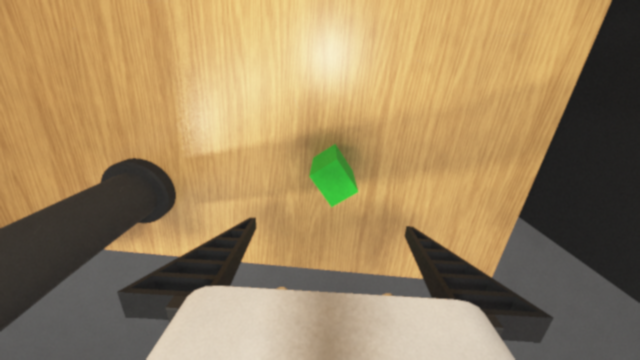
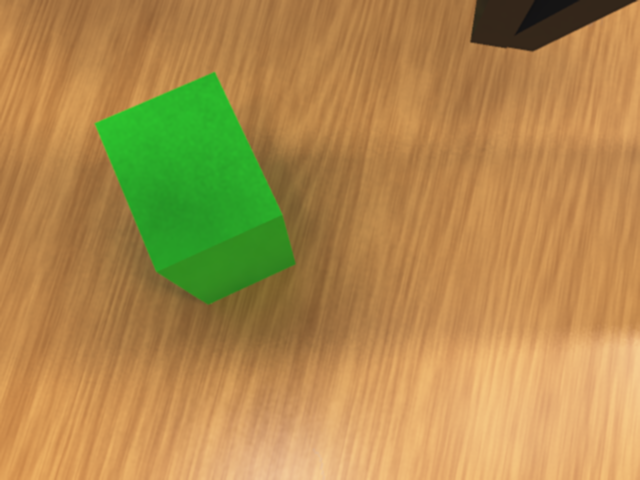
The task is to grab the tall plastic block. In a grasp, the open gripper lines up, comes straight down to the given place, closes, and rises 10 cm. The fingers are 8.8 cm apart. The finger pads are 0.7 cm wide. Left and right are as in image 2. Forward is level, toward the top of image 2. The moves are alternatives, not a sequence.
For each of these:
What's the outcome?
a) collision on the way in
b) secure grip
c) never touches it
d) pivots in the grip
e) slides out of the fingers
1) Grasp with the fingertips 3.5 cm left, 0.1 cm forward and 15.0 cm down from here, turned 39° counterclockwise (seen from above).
a
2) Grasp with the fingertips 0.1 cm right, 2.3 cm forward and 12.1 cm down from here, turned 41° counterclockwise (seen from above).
b
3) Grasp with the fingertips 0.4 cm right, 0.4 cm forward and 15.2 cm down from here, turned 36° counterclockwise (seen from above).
b
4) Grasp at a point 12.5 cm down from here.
e
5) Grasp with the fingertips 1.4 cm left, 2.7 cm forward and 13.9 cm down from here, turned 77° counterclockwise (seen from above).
e
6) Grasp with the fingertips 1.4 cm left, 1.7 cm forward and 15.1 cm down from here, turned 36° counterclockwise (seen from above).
b
